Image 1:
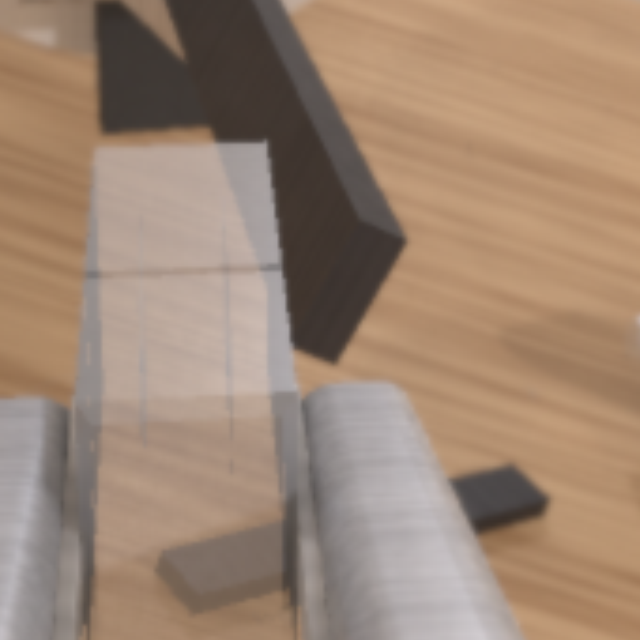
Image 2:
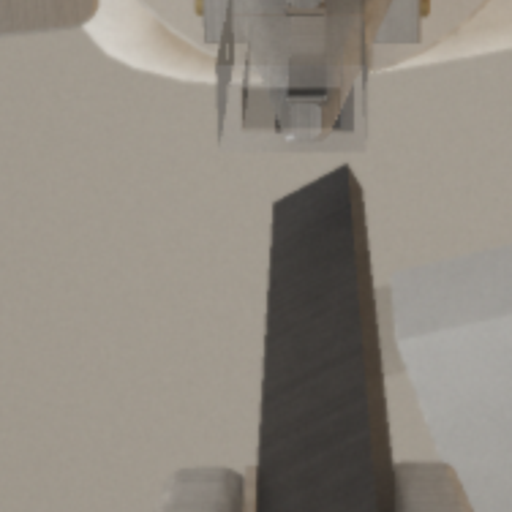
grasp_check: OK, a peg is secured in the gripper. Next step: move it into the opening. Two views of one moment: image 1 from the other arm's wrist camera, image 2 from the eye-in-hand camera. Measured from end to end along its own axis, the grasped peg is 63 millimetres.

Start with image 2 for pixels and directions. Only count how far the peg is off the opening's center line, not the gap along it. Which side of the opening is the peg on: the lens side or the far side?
the far side
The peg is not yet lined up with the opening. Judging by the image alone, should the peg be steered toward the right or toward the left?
Toward the left
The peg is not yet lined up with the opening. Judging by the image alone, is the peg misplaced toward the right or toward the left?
Toward the right
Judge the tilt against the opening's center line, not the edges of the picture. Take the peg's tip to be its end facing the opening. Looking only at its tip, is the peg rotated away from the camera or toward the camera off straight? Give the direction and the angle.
Away from the camera, 6.5°
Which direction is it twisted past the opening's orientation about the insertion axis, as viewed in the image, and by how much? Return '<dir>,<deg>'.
counterclockwise,29.3
